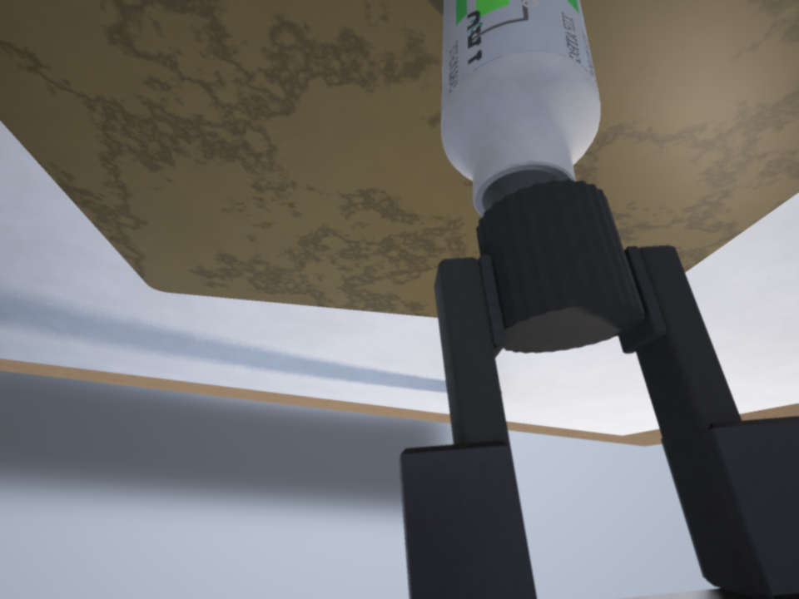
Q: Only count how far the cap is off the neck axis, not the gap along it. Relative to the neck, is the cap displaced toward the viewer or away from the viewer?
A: Away from the viewer
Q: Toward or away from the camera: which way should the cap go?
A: Toward the camera
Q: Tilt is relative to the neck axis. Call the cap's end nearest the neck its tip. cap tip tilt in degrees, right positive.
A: -6.8
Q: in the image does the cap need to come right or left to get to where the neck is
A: left
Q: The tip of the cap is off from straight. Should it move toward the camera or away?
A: away
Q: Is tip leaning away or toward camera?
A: toward
